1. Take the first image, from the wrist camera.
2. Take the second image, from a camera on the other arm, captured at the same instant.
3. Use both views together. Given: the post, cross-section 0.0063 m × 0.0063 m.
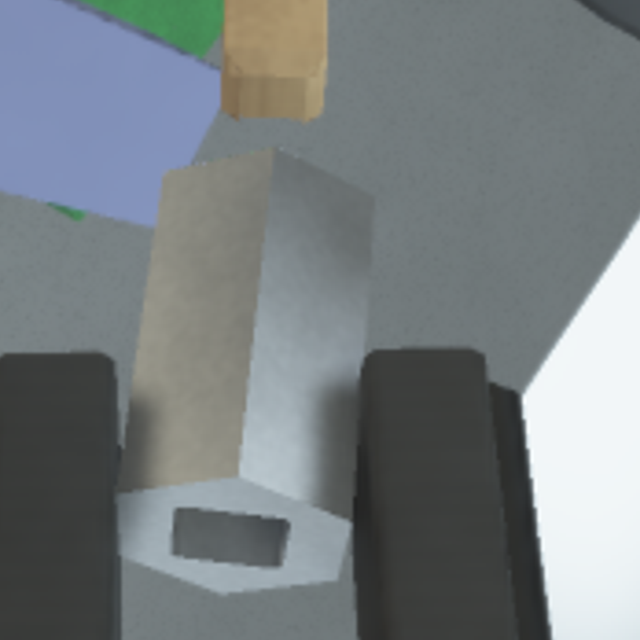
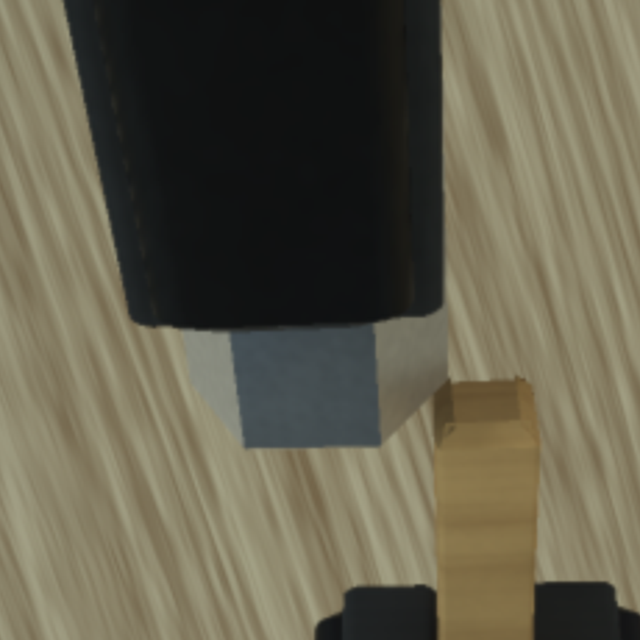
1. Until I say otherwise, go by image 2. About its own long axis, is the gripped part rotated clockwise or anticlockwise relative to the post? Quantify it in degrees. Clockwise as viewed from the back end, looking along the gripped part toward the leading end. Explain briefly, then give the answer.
Across its leading end, its midline runs from (199, 386) to (440, 382)
Matched to the post, that would run from (198, 389) to (440, 379)
So it's rolled about 2° clockwise
Final answer: clockwise, 2°
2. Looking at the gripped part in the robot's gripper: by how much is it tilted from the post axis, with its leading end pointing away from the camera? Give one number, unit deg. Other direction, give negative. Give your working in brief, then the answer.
If it were straight, the gripped part would be seen about 52° from end-on
It's seen about 56° from end-on
Its back end leans 56 - 52 = 4° further from the camera, so its leading end points nearer to the camera
Final answer: -4
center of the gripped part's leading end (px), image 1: (264, 216)
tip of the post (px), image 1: (272, 97)
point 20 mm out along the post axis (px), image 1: (264, 378)
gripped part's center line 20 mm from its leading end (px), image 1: (234, 489)
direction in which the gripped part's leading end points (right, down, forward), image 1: [0.10, -0.83, 0.55]
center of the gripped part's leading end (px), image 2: (319, 384)
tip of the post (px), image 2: (485, 400)
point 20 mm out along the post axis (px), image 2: (488, 98)
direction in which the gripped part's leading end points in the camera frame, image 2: [0.02, 0.76, 0.65]
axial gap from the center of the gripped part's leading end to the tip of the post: 1.7 mm
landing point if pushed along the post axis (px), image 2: (321, 407)
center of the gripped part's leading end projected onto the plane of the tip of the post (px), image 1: (265, 194)
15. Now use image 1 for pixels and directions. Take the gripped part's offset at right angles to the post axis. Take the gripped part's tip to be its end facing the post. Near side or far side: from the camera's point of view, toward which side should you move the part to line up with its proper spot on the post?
Near side
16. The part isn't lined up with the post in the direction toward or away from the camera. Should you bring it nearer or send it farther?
Nearer
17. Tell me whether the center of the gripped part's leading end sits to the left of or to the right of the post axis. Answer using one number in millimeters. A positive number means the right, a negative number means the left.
-0.3
